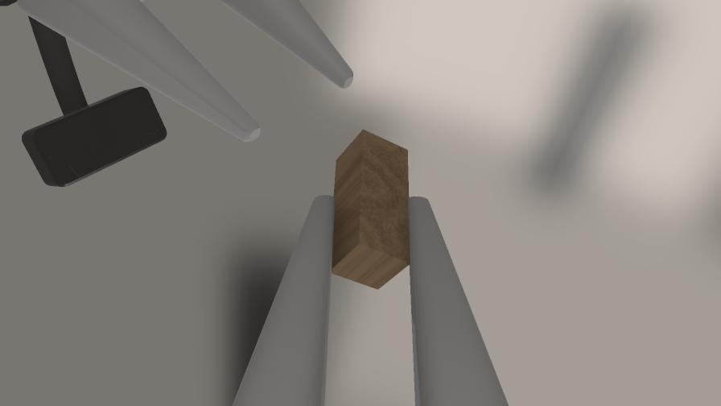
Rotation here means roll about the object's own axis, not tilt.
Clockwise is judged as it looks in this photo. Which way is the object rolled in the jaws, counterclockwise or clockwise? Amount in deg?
clockwise, 31°
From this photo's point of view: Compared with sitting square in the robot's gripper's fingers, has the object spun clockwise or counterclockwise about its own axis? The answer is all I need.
clockwise
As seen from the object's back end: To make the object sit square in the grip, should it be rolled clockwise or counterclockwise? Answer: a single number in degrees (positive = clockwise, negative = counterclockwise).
-31
